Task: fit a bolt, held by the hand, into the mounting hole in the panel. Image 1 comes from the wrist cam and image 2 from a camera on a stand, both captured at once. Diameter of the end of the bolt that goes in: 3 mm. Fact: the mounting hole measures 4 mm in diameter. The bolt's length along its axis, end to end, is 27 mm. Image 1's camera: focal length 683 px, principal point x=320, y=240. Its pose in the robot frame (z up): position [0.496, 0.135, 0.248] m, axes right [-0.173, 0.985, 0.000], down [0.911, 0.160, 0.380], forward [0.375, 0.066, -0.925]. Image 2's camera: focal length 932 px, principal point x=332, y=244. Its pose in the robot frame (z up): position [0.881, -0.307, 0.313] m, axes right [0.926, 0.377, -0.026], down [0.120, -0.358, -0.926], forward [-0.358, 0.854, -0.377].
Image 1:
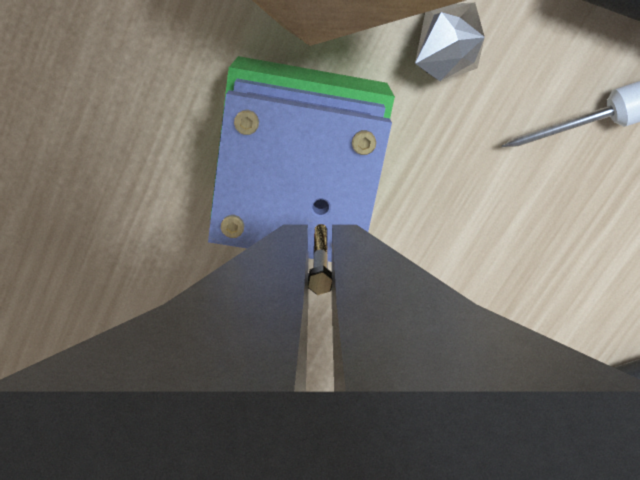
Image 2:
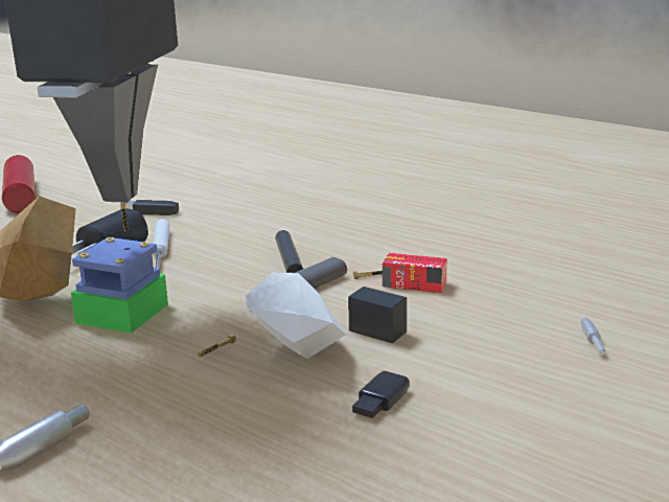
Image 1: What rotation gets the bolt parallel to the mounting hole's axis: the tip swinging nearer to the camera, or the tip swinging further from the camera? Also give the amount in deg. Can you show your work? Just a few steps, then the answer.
If it were straight, the bolt would be seen about 21° from end-on
It's seen about 22° from end-on
Its back end leans 22 - 21 = 1° further from the camera, so its tip points nearer to the camera
=> Further, 1 deg

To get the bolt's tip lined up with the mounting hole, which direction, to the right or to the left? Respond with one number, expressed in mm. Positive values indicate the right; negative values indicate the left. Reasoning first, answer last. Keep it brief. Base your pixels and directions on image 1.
Tip at x=320, y=229, mounting hole at x=320, y=207
Gap along the axis ≈ 12.8 mm
Pushed straight in, it lands at x=320, y=210
Its miss has a component of 0.0 px to the right
Scale that way ≈ 4.14 px/mm
Offset = 0.0 / 4.14 = 0.0 mm
=> 0.0

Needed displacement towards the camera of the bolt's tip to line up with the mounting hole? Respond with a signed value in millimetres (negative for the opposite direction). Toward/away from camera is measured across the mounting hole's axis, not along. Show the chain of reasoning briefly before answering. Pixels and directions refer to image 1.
Image 1: tip at x=320, y=229, mounting hole at x=320, y=207
Image 2: tip at x=126, y=229, mounting hole at x=127, y=248
Let g be the gap along the axis, d the offset away from image 1's camera, and s the offset to the right in image 1
s ≈ 0.0 mm
In image 1 it looks 4.9 mm out along the axis: 0.34 g + 0.94 d = 4.9
In image 2 it looks 11.8 mm out along the axis: 0.93 g - 0.16 d + 0.33 s = 11.8
Solving: g = 12.8 mm, d = 0.6 mm
=> 0.6
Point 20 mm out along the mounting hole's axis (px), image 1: x=320, y=239
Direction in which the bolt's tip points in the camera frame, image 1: [0.01, -0.39, 0.92]
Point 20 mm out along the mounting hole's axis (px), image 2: x=123, y=218
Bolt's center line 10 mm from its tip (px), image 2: x=124, y=214
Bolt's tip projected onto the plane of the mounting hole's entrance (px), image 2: x=128, y=248
